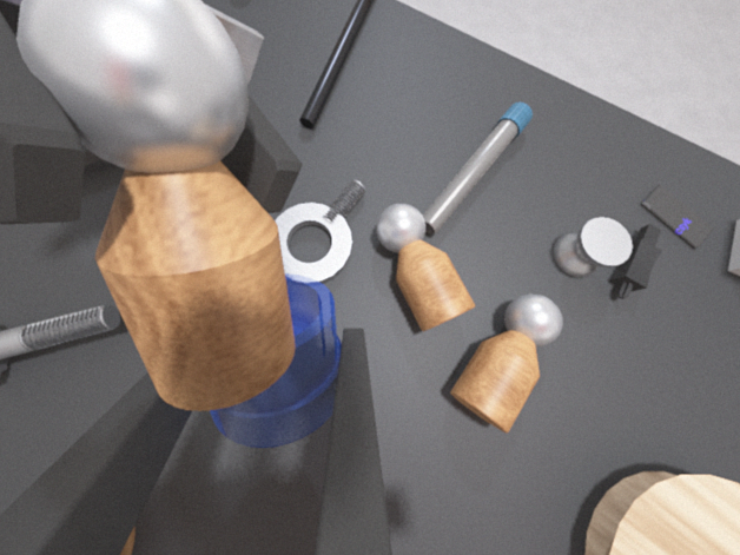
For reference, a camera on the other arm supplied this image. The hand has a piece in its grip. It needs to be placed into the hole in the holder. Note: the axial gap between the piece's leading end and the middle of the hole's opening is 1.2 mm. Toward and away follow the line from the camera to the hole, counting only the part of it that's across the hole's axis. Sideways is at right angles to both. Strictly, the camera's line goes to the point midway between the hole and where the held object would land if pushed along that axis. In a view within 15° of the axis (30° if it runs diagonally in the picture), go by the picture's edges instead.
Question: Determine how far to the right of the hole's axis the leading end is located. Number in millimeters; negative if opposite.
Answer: -9.8
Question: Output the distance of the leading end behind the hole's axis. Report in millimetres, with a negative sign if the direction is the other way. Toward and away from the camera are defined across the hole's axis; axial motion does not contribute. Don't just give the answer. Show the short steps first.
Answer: Leading end at (229, 356), hole at (264, 308)
Gap along the axis ≈ 1.2 mm
Pushed straight in, it lands at (231, 360)
Its miss has a component of 40.9 px toward the viewer
Scale that way ≈ 2.58 px/mm
Offset = 40.9 / 2.58 = 15.9 mm
Answer: -15.9
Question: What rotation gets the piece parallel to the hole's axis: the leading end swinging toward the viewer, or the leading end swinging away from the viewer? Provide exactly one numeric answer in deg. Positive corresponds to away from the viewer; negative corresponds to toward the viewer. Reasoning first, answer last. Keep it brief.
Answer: If it were straight, the piece would be seen about 49° from end-on
It's seen about 50° from end-on
Its tail end leans 50 - 49 = 1° away from the viewer, so its leading end points toward the viewer
Answer: 1
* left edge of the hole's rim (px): (203, 324)
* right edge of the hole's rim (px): (318, 294)
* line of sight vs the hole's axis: 55°
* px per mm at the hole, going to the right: 4.0
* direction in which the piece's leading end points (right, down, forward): [-0.01, 0.87, 0.49]
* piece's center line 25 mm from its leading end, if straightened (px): (197, 250)
